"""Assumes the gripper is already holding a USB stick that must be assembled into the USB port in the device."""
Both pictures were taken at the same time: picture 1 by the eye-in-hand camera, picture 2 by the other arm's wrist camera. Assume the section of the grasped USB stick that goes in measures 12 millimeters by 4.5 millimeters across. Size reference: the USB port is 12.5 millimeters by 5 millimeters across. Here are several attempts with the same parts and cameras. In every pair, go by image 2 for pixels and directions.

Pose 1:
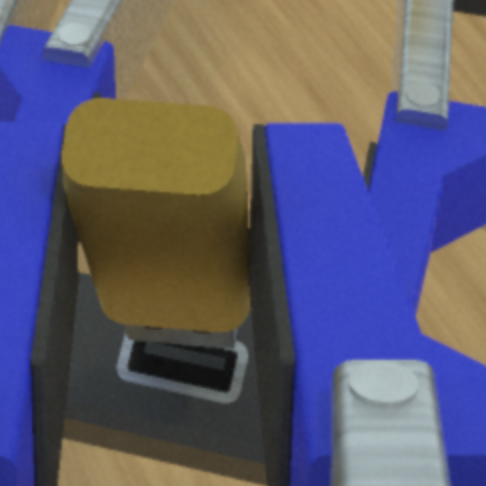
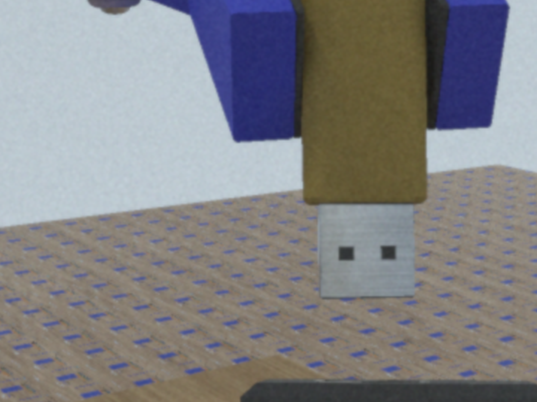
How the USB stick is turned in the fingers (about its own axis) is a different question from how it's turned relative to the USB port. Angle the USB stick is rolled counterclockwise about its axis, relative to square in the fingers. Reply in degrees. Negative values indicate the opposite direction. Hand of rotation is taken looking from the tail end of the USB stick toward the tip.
-6

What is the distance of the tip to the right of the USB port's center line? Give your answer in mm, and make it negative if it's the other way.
-0.7

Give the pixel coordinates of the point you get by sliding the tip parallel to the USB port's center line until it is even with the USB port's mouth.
(366, 381)

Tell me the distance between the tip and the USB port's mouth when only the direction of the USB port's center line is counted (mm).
10.7

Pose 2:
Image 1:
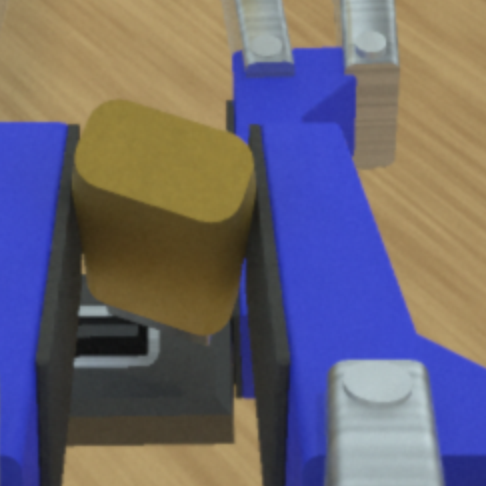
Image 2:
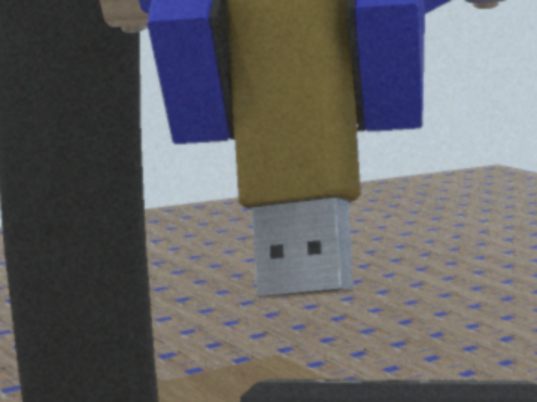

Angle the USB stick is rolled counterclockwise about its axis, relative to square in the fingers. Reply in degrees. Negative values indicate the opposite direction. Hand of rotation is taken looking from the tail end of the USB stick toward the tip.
-19

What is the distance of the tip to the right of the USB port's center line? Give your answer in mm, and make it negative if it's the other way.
-8.7

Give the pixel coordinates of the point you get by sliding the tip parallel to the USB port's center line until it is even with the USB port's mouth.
(305, 380)

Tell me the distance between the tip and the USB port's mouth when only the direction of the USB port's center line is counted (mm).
11.2
